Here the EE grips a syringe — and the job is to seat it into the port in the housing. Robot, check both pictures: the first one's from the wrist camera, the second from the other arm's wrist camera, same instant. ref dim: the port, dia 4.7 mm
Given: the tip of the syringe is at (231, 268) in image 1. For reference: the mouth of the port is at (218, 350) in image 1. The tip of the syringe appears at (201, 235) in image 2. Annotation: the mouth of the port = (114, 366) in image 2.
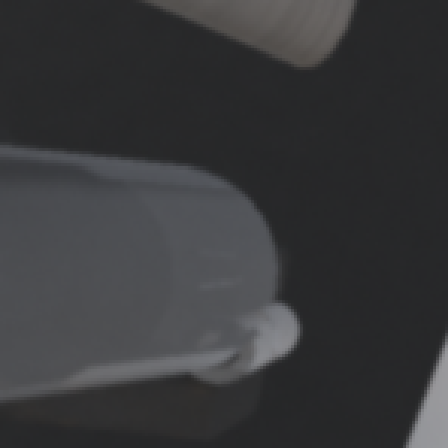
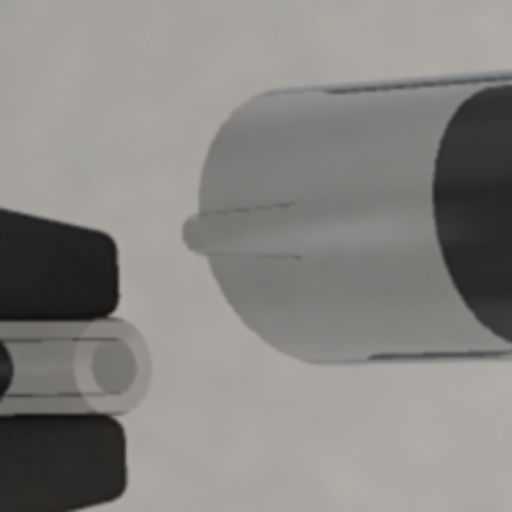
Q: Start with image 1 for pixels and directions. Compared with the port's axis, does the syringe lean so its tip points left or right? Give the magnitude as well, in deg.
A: 13° right

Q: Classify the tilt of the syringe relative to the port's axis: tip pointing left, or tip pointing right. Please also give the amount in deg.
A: 13° right

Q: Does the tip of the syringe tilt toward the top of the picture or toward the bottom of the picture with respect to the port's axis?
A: Down

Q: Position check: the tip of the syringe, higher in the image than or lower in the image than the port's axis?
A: Higher

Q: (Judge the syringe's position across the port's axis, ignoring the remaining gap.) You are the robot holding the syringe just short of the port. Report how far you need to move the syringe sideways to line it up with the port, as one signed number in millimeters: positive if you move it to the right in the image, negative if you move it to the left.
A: -3.5 mm

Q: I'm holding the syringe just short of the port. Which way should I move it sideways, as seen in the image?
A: Left.
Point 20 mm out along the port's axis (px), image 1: (165, 374)
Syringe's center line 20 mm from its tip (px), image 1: (129, 270)
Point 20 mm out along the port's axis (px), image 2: (364, 362)
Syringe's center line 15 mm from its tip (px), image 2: (357, 227)
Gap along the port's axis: 6.6 mm
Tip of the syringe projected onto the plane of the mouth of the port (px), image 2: (118, 235)
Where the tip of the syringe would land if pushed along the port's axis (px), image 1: (246, 264)
